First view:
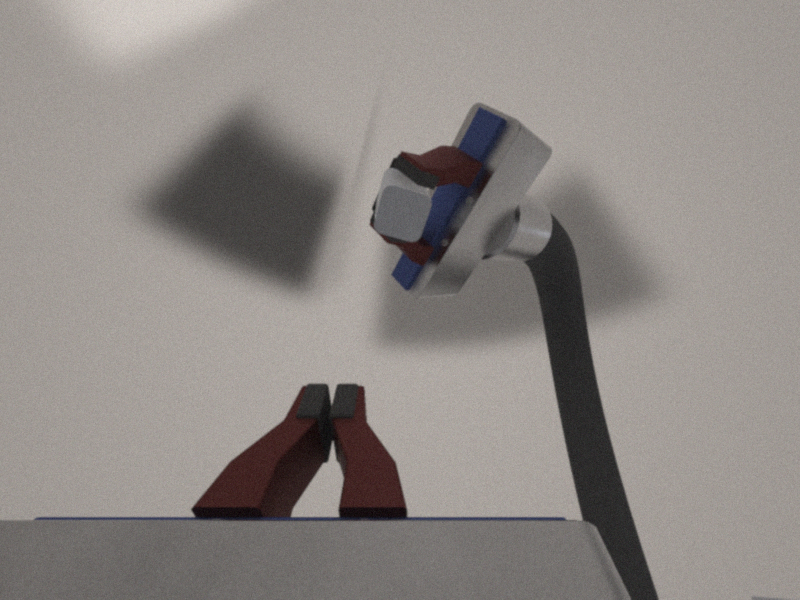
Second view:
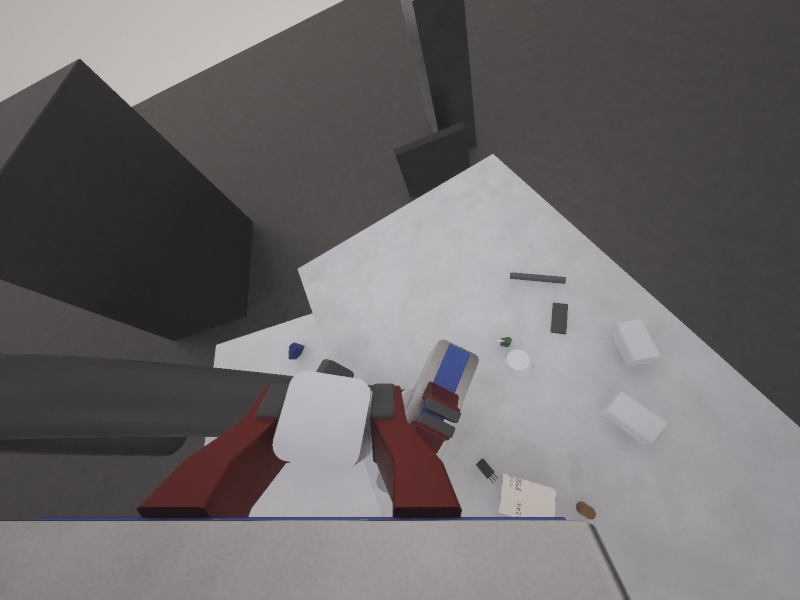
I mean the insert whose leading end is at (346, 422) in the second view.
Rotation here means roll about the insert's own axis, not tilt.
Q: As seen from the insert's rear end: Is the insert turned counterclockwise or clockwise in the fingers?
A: Clockwise
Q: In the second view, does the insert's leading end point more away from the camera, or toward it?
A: Away
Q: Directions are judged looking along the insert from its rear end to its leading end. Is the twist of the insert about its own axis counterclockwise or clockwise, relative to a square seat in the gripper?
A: Clockwise
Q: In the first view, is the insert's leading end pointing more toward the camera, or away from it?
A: Toward
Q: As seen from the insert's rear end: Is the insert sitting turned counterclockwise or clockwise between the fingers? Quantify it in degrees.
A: Clockwise, 9 deg
